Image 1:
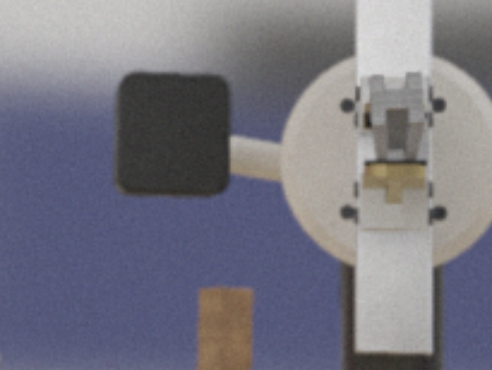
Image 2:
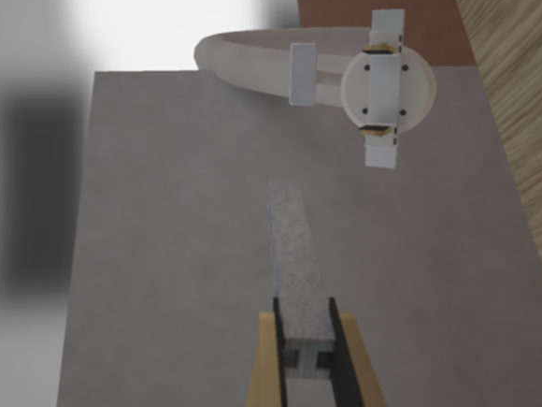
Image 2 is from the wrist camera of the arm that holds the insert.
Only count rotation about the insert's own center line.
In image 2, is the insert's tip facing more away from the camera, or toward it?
away
